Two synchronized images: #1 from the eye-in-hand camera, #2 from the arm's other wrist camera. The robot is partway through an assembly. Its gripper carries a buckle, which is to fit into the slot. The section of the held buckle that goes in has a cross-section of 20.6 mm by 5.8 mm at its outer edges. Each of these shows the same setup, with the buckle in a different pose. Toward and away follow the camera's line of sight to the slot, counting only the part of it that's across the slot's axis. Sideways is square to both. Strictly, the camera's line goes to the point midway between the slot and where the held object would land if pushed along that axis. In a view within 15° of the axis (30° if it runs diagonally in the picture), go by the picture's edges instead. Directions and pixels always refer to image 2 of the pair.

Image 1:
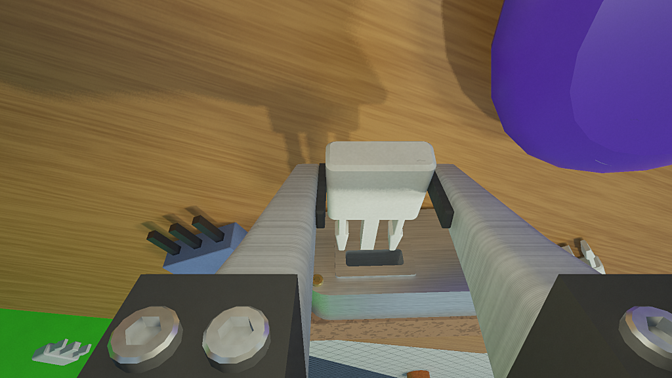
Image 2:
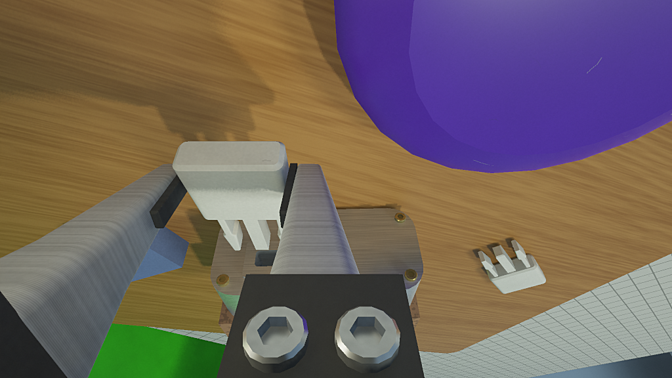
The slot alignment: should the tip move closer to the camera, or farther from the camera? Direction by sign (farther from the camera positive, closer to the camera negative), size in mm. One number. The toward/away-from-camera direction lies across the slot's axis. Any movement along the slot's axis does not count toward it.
2.4
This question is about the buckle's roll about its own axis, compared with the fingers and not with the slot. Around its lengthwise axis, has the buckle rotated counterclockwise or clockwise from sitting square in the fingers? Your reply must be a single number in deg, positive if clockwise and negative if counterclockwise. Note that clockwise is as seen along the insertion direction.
0
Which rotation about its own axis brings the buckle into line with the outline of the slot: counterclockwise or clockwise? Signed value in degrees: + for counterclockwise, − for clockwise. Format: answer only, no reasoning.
2

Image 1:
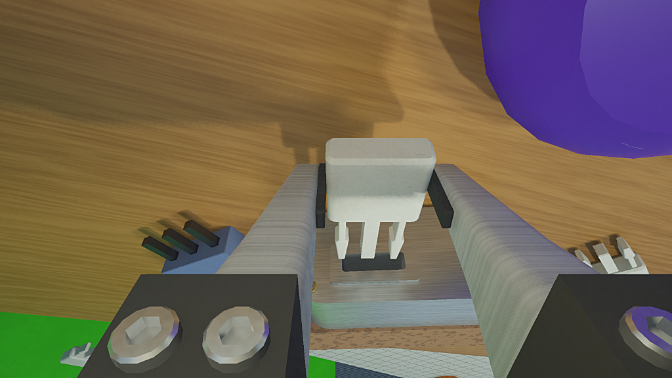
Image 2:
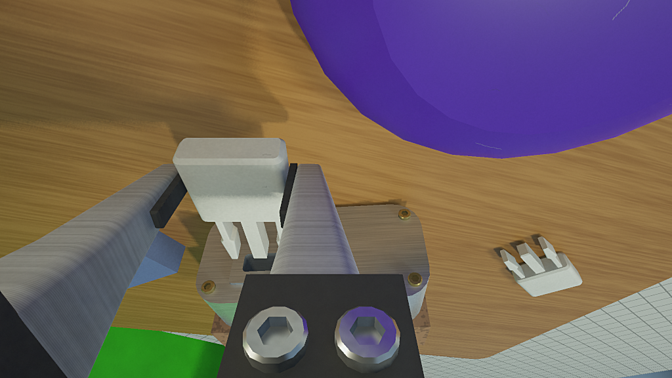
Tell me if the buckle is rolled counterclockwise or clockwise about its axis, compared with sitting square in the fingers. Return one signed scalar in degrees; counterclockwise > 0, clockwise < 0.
0
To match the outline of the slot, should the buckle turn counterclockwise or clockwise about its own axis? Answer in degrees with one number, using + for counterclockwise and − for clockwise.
0
